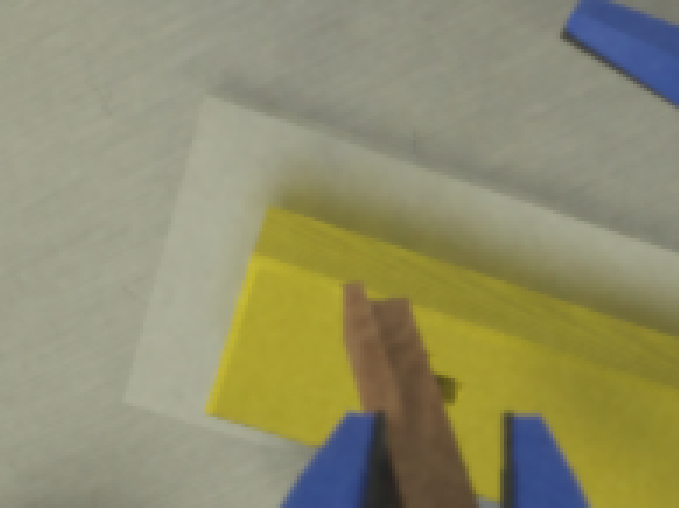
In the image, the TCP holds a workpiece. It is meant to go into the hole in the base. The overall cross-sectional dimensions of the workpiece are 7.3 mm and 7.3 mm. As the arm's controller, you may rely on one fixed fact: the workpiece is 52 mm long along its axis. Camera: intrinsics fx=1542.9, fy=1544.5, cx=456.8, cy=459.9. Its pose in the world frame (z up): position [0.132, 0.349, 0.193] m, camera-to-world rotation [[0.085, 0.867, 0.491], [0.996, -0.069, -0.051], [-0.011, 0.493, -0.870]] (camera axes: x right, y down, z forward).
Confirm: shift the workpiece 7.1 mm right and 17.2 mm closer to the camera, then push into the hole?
Not yet. That move goes the wrong way. Swing the workpiece's back end 13° left and 6° closer to the camera, pivoting on its tip. Roll it 19° clockwise, as seen from its back end. Move the workpiece 7.1 mm right and 17.2 mm farther from the camera. Then push it straight in.
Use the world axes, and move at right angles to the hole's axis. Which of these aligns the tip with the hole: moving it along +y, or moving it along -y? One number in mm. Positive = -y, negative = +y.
-3.8
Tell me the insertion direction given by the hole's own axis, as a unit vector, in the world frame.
[0.00, 0.00, -1.00]
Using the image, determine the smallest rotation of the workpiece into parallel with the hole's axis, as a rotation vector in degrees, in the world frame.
[11, -8, 0]
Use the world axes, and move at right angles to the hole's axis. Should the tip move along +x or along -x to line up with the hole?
+x
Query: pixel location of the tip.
(375, 309)
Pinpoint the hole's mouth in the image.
(428, 385)
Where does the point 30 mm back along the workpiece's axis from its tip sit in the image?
(424, 466)
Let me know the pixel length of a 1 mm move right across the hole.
7.9
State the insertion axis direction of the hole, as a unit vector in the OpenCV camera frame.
[0.01, -0.49, 0.87]
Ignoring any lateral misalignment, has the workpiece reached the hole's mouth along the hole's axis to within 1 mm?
No
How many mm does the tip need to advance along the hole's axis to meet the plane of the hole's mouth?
16.6 mm
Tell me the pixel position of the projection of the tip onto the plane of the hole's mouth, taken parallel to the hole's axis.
(383, 253)
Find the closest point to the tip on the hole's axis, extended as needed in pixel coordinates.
(424, 449)
